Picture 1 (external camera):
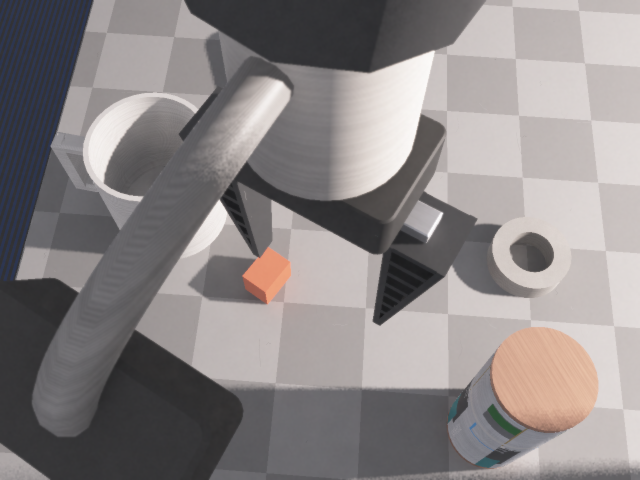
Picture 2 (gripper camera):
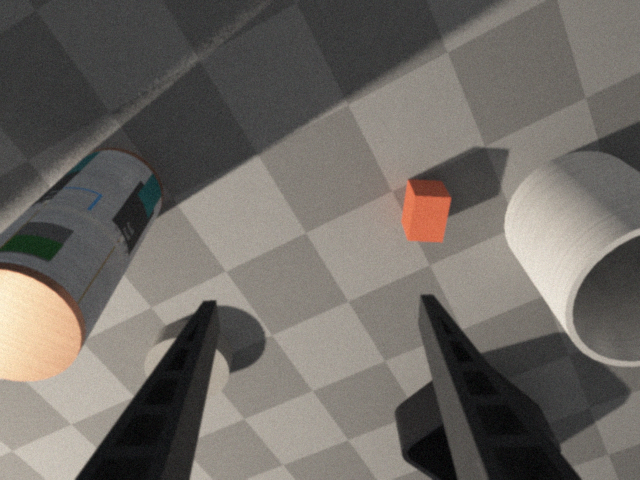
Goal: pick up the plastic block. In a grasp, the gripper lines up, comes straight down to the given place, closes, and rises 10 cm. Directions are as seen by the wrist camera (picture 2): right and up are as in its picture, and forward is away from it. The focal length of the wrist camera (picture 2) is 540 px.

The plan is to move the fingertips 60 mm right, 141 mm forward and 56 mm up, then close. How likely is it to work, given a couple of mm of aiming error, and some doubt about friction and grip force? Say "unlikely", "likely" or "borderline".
likely

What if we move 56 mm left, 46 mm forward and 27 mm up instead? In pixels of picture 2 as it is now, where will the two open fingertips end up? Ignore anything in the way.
(100, 232) and (258, 228)

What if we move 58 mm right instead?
(398, 314) and (599, 309)

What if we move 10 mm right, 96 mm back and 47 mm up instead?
(162, 73) and (617, 62)

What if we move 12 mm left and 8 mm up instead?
(181, 288) and (382, 282)
